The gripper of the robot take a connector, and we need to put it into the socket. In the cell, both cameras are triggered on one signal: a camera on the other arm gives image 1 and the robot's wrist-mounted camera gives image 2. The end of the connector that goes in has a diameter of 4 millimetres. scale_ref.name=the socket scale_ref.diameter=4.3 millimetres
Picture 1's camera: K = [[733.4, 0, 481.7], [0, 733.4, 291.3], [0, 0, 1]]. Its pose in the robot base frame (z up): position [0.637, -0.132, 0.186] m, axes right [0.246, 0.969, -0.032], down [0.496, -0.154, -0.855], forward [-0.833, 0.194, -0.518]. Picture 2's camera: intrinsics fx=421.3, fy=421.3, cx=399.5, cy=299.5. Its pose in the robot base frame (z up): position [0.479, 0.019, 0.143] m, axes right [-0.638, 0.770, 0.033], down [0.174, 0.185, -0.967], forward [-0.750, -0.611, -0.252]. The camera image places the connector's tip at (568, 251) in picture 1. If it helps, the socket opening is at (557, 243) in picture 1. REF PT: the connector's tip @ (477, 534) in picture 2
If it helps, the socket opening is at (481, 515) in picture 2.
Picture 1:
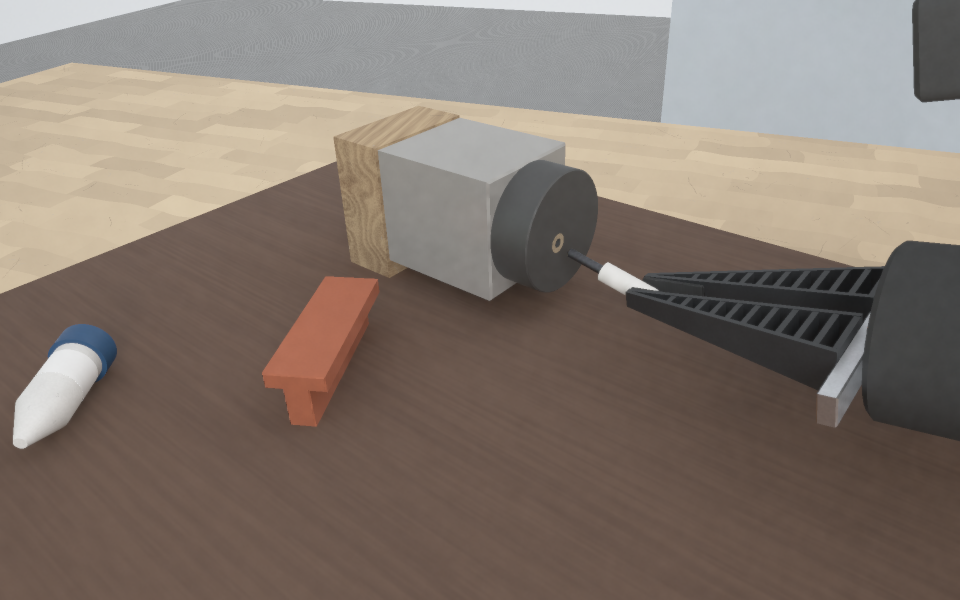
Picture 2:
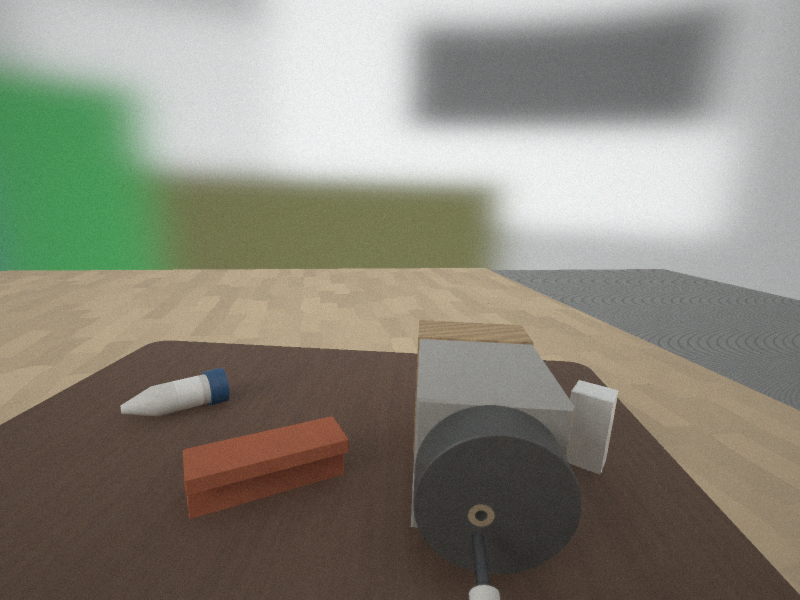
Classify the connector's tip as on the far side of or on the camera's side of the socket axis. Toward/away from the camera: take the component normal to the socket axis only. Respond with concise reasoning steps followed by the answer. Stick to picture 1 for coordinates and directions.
Picture 1: leading end at (568, 251), socket at (557, 243)
Picture 2: leading end at (477, 534), socket at (481, 515)
Let g be the gap along the axis, d the offset away from picture 1's camera, and s the offset downward in picture 1
s ≈ 2.1 mm
In picture 1 it looks 5.8 mm out along the axis: 0.87 g + 0.5 d = 5.8
In picture 2 it looks -2.2 mm across the axis (right is positive): 0.71 d - 0.7 s = -2.2
Solving: g = 7.3 mm, d = -1.0 mm
=> camera's side
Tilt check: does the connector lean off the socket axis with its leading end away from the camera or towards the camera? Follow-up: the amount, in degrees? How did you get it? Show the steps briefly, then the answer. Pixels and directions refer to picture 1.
Leading end at (568, 251)
30 mm back along its center line: (627, 284)
If it were straight, that would be at (629, 272)
The difference has a component of 3.7 px away from the camera
At about 0.99 px/mm, that's 3.7 / 0.99 = 3.7 mm
Its tail end leans asin(3.7 / 30) = 7° that way, so its leading end points towards the camera
=> 7 degrees towards
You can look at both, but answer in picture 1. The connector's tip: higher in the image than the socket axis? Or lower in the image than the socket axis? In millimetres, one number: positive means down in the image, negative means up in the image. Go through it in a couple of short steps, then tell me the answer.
Leading end at (568, 251), socket at (557, 243)
Gap along the axis ≈ 7.2 mm
Pushed straight in, it lands at (555, 247)
Its miss has a component of 4.8 px down in the image
Scale that way ≈ 2.28 px/mm
Offset = 4.8 / 2.28 = 2.1 mm
=> 2.1
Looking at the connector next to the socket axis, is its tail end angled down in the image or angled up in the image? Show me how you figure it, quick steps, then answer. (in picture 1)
Leading end at (568, 251)
30 mm back along its center line: (627, 284)
If it were straight, that would be at (629, 272)
The difference has a component of 12.6 px down in the image
At about 2.42 px/mm, that's 12.6 / 2.42 = 5.2 mm
Its tail end leans asin(5.2 / 30) = 10° that way, so its leading end points up in the image
=> down
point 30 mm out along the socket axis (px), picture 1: (617, 262)
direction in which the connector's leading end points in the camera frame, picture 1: [-0.76, -0.48, 0.43]
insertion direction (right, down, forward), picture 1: [-0.77, -0.31, 0.56]
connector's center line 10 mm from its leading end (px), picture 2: (481, 565)
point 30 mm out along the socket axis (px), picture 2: (494, 597)
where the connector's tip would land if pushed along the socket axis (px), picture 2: (475, 518)
